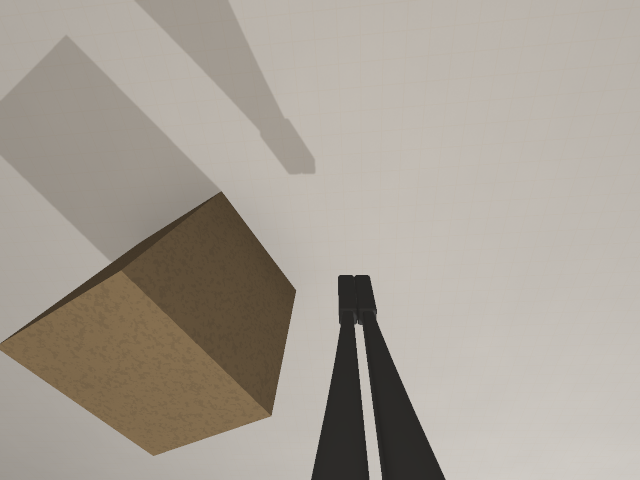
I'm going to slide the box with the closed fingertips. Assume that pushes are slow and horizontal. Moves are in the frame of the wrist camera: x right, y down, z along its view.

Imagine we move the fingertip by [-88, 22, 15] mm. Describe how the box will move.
It slides along with almost no turn.

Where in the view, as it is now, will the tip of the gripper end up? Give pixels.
[189, 318]

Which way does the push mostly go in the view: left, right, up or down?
left

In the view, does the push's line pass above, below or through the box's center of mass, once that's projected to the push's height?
Through it
